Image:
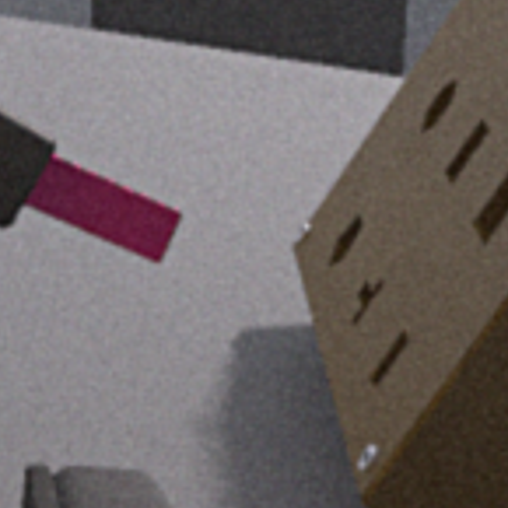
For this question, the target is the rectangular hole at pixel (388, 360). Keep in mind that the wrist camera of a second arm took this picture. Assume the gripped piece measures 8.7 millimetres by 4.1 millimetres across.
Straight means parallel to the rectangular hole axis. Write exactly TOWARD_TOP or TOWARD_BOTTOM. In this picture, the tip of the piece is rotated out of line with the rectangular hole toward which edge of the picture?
TOWARD_TOP
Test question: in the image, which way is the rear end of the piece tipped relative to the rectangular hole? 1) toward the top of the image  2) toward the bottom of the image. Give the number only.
2
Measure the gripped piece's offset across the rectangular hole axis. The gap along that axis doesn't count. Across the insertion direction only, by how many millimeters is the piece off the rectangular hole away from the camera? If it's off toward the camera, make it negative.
-15.4 mm
